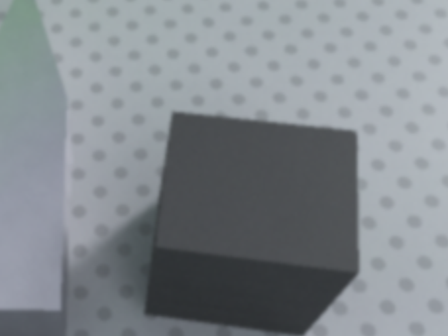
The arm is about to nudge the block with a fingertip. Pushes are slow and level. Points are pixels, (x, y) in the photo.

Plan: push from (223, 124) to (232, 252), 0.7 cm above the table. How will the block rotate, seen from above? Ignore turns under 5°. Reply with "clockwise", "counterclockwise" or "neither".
neither
